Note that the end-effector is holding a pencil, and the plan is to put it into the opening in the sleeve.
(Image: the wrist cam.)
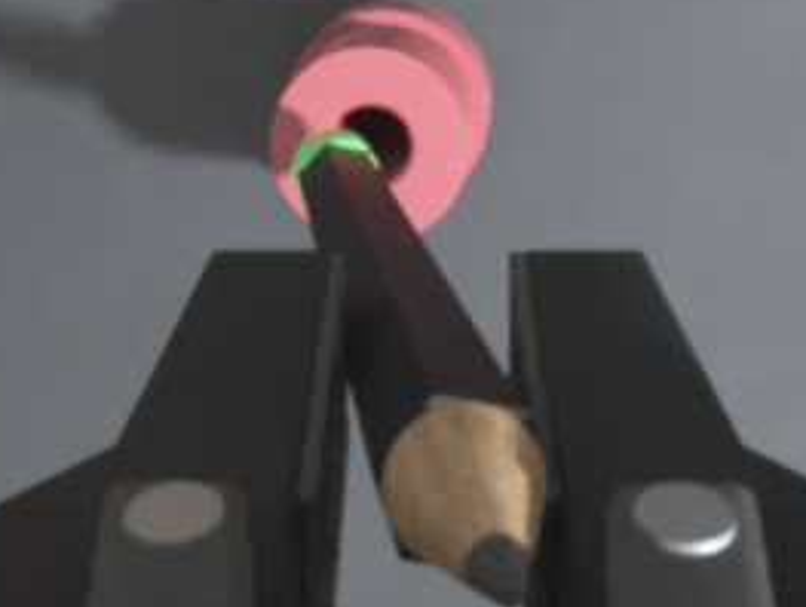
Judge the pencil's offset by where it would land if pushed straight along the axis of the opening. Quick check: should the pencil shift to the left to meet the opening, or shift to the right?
It should shift to the right.
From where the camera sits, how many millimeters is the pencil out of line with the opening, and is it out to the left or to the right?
3.6 mm, to the left
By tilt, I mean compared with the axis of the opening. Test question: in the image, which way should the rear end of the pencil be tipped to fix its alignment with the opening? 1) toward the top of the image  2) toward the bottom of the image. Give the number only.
2
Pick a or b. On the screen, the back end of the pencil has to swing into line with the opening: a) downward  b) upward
a
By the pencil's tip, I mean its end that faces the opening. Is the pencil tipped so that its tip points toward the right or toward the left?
Its tip points toward the left.
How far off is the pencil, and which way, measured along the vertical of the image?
0.6 mm toward the bottom
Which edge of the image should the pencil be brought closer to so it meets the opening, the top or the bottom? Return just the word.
top
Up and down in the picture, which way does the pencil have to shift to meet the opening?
Up
